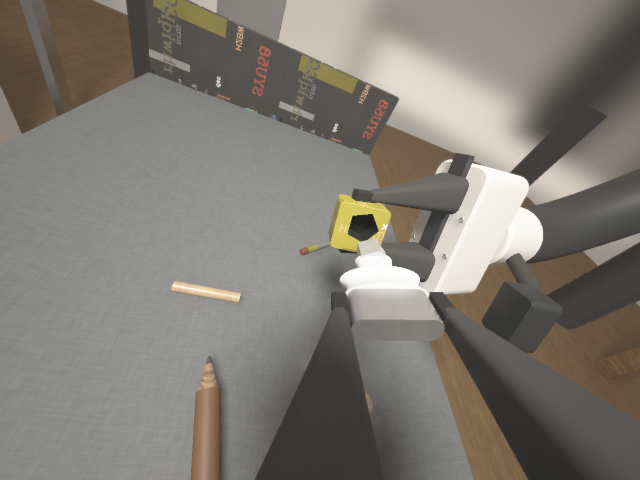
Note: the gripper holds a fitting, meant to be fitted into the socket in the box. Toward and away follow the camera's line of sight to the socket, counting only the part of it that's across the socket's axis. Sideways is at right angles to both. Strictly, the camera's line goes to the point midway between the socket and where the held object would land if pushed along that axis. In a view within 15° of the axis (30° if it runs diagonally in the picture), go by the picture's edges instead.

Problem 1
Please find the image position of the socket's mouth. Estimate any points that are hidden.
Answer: [362, 227]

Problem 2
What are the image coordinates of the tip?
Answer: [368, 248]

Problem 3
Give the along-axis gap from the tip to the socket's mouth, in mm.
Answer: 12.0 mm

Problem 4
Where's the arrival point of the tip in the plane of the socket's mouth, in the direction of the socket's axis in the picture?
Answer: [365, 241]

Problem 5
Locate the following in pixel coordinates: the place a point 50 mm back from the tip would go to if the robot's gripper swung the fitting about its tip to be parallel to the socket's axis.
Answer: [388, 291]

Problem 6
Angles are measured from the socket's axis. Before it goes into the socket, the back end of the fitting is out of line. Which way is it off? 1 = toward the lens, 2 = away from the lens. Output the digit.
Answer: 2

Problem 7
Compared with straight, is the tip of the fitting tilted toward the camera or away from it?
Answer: The tip is tilted 3° toward the camera.

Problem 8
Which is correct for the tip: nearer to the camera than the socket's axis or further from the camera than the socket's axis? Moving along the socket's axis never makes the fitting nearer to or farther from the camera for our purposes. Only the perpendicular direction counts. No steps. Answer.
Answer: further

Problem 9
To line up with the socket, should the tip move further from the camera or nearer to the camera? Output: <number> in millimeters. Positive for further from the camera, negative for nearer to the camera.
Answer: -10.6

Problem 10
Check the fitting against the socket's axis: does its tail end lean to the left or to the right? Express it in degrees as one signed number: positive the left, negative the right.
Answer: 3

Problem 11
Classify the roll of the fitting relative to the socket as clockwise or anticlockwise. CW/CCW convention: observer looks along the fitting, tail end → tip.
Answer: anticlockwise
